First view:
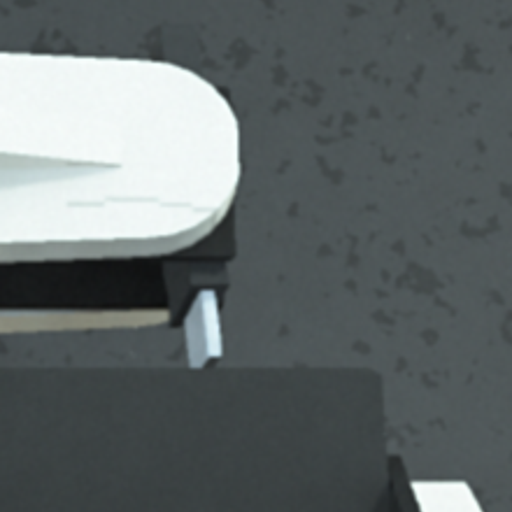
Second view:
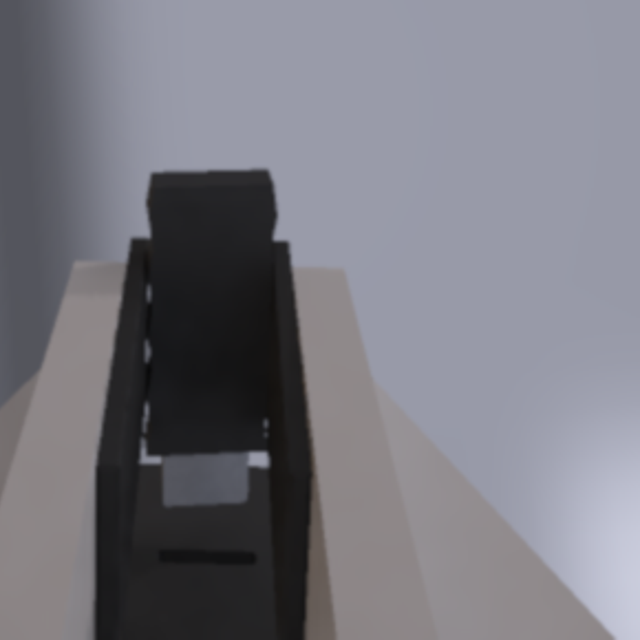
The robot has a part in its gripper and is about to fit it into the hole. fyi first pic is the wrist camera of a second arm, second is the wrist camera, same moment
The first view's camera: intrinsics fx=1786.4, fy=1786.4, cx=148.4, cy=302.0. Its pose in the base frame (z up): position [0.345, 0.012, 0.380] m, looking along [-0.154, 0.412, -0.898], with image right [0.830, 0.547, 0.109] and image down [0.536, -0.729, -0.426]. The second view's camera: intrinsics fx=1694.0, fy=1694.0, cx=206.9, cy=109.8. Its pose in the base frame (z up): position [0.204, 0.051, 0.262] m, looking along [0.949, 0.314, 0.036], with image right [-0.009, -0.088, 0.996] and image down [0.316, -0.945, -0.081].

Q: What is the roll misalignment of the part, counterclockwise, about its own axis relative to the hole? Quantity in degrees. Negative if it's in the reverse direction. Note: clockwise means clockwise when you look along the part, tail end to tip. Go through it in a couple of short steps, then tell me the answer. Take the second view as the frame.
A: Across its tip, its midline runs from (161, 502) to (246, 498)
Matched to the hole, that would run from (161, 499) to (247, 501)
So it's rolled about 7° counterclockwise
So: 7

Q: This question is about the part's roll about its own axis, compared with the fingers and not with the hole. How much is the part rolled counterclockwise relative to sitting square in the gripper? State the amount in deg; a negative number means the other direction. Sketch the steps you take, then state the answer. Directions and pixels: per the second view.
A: Across its tip, its midline runs from (161, 502) to (246, 498)
Square in the fingers, that would run from (161, 499) to (247, 501)
So it's rolled about 7° counterclockwise
So: 7

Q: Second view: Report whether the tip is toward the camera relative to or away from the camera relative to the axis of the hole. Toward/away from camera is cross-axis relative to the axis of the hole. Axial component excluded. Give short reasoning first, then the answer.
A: The second view: tip at (204, 500), hole at (207, 557)
The first view: tip at (206, 369), hole at (157, 402)
Let g be the gap along the axis, d the offset away from the second view's camera, and s the offset to the right in the second view
s ≈ -0.3 mm
In the second view it looks 4.0 mm out along the axis: 0.86 g + 0.51 d = 4.0
In the first view it looks 3.6 mm across the axis (right is positive): 1.0 d + 0.05 s = 3.6
Solving: g = 2.5 mm, d = 3.6 mm
So: Away
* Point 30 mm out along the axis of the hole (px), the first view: (150, 26)
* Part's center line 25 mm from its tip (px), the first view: (168, 58)
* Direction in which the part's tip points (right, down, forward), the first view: [0.10, 0.94, -0.34]
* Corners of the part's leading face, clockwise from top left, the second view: (160, 498), (245, 494), (247, 502), (162, 506)
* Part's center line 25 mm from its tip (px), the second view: (211, 188)
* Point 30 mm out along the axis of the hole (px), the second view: (217, 158)
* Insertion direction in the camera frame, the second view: [-0.02, 0.96, 0.28]
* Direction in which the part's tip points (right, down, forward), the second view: [-0.02, 0.93, 0.36]
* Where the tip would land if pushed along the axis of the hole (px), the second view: (203, 530)
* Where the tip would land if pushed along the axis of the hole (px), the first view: (207, 403)

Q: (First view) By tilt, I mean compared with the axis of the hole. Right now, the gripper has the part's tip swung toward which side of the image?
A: Right

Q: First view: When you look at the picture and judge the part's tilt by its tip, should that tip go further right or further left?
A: The tip should go further left.
